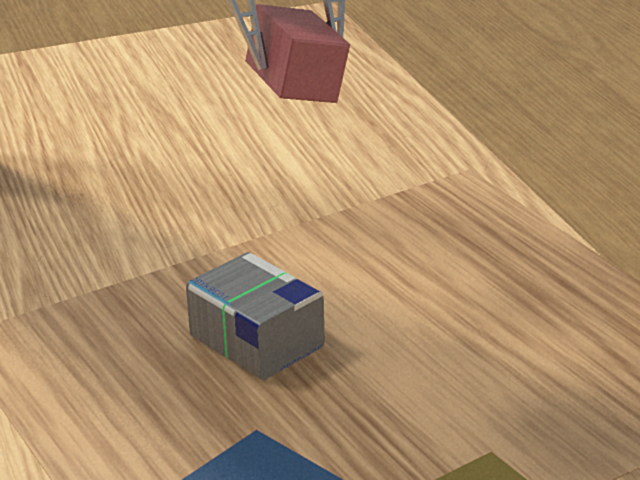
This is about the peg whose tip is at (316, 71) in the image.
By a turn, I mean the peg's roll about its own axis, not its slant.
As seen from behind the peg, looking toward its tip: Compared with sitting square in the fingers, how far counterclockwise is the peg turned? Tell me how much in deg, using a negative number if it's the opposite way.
15
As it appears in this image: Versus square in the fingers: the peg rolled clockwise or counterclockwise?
clockwise
